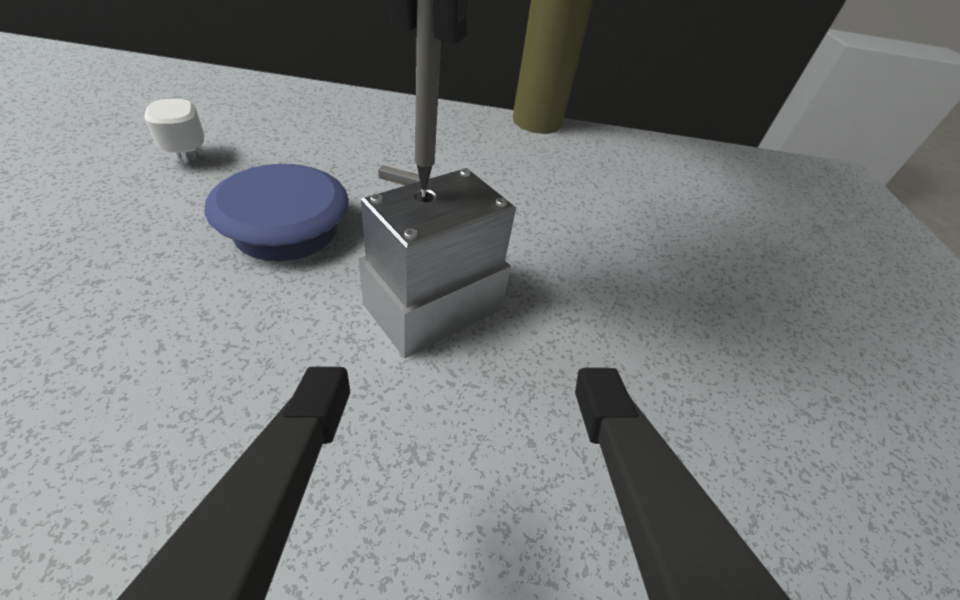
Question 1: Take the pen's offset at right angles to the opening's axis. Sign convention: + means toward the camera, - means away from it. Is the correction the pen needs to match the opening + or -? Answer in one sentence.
The correction is -.
